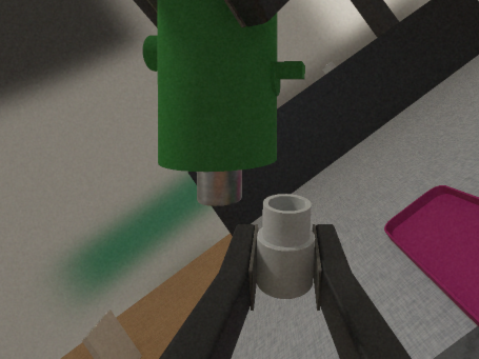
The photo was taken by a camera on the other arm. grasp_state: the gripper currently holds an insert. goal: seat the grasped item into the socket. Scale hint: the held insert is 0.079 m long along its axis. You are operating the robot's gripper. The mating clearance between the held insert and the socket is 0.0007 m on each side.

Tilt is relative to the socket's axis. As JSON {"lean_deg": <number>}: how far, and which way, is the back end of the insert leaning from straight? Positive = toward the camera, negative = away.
{"lean_deg": -5}
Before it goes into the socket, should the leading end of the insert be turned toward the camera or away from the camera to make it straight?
away
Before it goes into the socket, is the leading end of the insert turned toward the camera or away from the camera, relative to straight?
toward
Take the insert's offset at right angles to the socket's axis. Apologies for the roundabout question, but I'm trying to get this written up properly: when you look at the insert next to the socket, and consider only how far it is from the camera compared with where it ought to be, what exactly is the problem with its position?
It's too close to the camera
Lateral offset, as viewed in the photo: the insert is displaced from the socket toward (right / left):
Left
